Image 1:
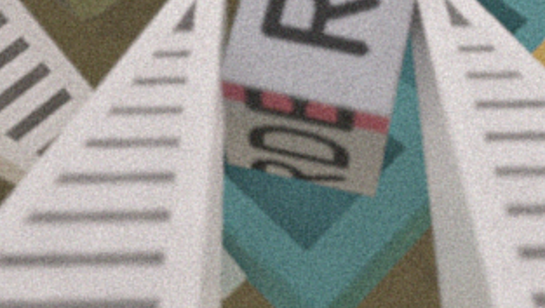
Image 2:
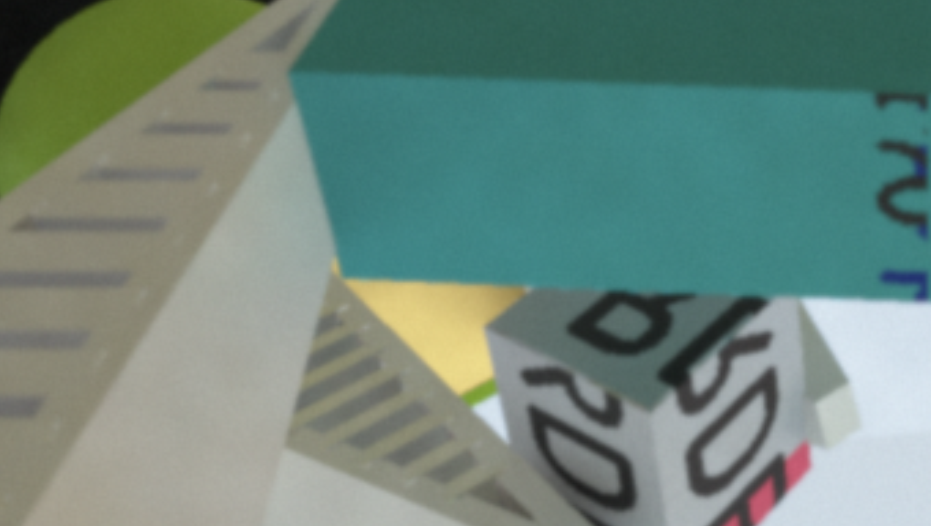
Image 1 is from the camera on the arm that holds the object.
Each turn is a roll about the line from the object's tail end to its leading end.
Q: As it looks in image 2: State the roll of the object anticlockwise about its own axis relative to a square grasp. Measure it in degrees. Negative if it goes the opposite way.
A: 15
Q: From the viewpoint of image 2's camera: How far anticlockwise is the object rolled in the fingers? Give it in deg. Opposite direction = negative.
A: 15
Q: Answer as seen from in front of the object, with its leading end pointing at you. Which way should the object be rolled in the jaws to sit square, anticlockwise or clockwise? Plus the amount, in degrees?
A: Clockwise, 15°
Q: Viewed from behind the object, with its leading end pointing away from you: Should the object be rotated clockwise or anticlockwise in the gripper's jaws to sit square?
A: Anticlockwise
